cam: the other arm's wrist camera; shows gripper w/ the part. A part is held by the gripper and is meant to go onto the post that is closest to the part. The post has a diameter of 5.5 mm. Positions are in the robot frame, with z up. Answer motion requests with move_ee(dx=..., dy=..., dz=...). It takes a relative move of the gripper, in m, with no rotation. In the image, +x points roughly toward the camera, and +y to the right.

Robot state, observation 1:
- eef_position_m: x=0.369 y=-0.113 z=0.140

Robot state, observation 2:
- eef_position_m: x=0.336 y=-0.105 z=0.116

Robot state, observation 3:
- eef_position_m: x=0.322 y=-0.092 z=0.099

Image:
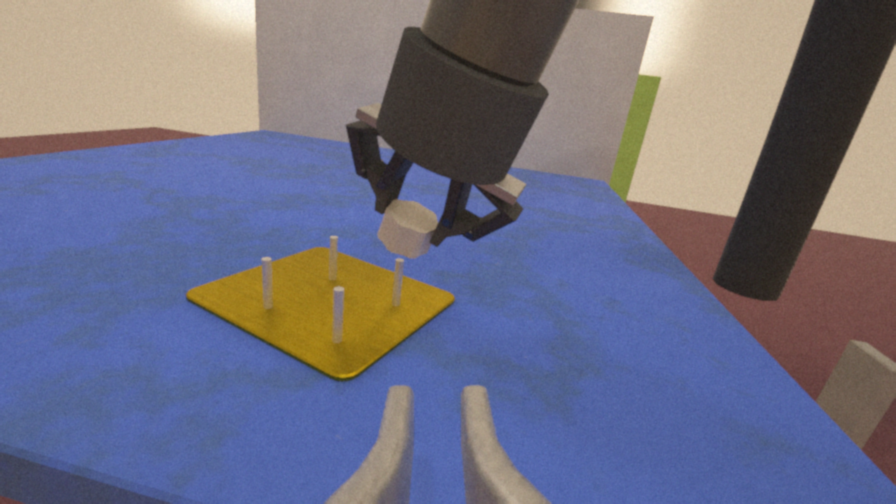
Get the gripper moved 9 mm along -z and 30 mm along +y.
move_ee(dx=0.000, dy=0.030, dz=-0.009)
